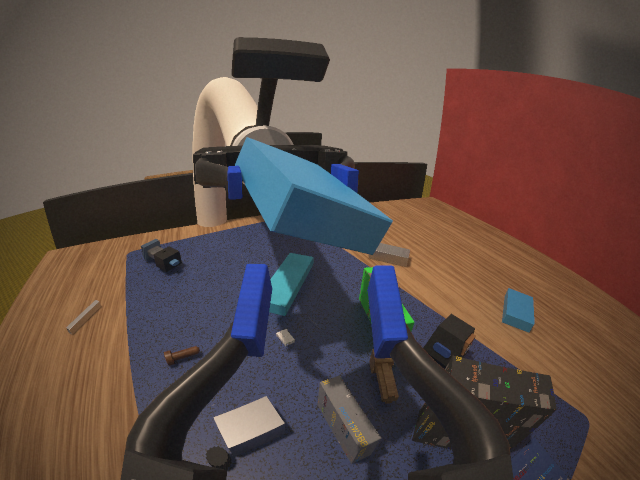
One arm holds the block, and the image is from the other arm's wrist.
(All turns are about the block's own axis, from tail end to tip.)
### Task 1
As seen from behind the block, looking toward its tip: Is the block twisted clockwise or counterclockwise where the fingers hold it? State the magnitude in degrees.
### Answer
23° counterclockwise
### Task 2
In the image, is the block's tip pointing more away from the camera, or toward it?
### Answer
Toward
